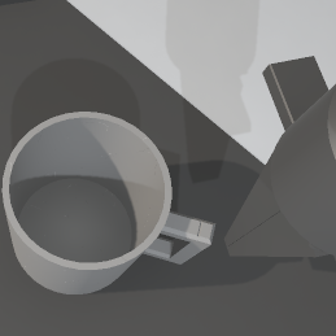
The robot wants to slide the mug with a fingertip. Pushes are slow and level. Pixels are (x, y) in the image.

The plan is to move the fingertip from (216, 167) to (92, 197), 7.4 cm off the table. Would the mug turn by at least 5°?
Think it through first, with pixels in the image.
In the image, it goes mostly left.
The center of mass is at (87, 220). Projected to the push's height, it's at (95, 197).
The push's line passes through the center of mass.
Pushing left, through the center of mass, slides it with almost no turn.
Answer: No
